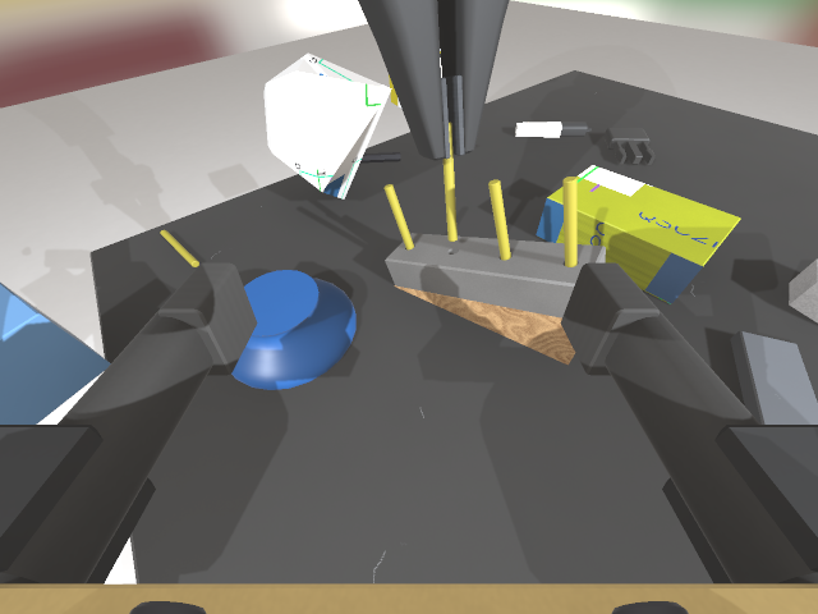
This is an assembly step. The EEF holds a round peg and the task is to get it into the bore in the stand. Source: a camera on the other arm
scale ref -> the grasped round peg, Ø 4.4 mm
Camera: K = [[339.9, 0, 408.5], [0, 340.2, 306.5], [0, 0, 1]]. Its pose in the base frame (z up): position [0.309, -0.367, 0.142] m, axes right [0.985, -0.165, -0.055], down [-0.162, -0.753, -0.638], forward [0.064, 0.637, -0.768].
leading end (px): x=452, y=240
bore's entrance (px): x=453, y=251
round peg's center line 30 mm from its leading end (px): x=449, y=175
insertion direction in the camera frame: [0.30, 0.73, 0.62]
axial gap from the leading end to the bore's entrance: 6.4 mm
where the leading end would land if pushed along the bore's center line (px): x=455, y=251
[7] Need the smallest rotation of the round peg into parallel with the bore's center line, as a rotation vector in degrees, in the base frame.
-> [4, -11, 3]
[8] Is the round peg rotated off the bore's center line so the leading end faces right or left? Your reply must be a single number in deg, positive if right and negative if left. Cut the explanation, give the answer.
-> -10
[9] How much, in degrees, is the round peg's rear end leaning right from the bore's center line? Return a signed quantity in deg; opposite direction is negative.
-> 10
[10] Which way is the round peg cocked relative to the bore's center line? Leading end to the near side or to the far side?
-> near side
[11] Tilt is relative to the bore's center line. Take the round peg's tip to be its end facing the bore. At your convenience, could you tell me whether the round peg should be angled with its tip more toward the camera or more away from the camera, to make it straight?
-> Away
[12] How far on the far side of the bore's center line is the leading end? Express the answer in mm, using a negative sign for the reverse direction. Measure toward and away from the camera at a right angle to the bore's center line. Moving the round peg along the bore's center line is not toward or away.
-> -0.5
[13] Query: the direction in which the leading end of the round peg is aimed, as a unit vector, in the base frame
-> [0.03, -0.28, -0.96]
